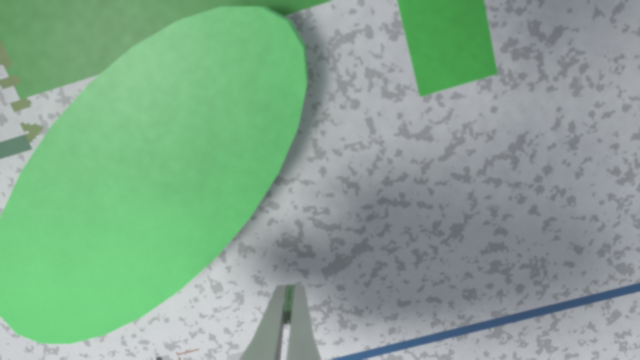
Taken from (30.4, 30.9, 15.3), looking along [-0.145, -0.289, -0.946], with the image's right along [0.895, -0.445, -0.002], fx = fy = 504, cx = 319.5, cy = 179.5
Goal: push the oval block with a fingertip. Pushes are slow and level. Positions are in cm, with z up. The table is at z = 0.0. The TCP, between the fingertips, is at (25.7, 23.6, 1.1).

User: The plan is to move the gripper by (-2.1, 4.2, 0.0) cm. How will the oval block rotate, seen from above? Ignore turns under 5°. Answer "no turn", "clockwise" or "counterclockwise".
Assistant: no turn
